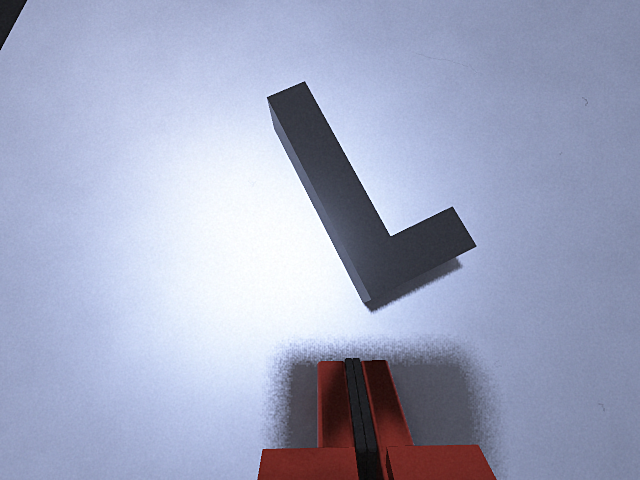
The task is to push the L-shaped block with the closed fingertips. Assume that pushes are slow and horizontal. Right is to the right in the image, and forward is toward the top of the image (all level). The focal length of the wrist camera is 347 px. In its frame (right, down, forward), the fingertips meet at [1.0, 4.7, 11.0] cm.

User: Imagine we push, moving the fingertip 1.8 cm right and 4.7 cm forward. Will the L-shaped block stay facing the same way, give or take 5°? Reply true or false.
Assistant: false

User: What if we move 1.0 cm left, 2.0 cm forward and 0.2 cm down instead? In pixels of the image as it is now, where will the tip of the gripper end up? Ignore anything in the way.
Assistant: [320, 322]

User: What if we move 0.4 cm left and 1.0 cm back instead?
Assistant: [337, 422]
